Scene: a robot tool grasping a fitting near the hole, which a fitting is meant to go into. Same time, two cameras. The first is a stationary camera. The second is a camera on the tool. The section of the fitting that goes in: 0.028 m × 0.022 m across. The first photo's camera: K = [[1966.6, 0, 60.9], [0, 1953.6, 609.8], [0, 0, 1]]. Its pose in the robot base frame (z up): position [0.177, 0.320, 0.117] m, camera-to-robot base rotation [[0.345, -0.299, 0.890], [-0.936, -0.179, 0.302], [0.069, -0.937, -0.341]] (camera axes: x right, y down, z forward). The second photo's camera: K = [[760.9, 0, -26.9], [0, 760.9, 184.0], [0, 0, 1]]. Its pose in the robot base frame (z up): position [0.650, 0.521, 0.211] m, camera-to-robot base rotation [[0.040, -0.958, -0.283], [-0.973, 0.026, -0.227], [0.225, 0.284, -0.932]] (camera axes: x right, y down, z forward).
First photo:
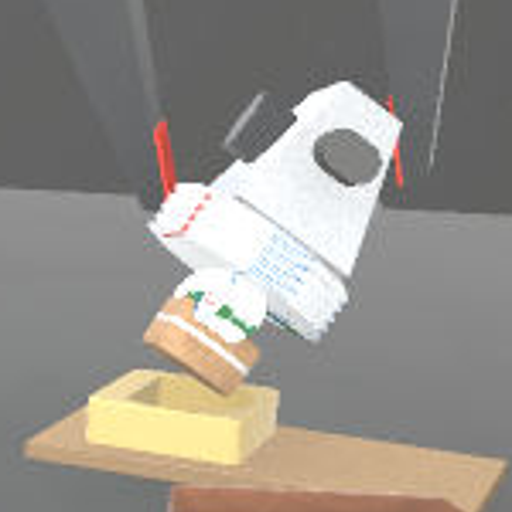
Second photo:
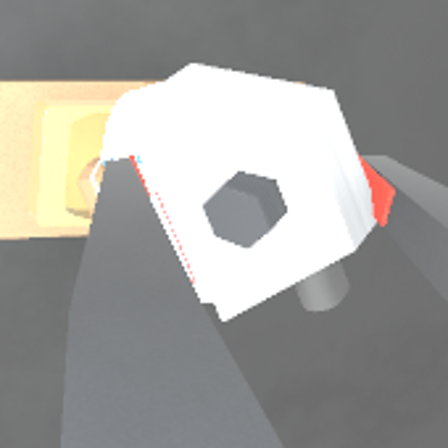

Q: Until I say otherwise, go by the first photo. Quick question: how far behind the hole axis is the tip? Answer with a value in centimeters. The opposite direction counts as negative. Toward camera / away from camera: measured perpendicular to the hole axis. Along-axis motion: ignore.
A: -0.84

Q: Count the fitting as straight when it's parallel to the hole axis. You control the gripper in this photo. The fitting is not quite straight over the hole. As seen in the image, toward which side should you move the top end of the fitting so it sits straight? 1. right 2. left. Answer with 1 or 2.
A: 2

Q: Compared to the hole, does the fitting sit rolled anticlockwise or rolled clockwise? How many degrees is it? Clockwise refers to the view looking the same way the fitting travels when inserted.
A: 23.0 deg anticlockwise

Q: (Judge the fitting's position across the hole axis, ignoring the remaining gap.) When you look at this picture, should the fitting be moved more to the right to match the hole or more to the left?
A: right

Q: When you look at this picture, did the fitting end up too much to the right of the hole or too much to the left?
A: left

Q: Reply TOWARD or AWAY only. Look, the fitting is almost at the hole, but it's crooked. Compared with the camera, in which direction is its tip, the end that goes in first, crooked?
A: TOWARD

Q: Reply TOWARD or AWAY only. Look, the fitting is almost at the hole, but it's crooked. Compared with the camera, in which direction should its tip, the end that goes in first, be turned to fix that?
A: AWAY
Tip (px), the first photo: (177, 362)
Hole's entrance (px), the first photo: (185, 393)
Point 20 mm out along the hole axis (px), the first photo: (194, 305)
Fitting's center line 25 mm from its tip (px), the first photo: (243, 268)
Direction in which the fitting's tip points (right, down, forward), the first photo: [-0.57, 0.82, 0.07]
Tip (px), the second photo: (108, 205)
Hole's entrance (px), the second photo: (99, 166)
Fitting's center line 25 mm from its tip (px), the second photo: (181, 194)
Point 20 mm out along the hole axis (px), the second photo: (128, 186)
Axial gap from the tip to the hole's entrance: 0.87 cm
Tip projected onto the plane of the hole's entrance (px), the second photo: (96, 195)
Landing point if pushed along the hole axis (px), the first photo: (173, 400)
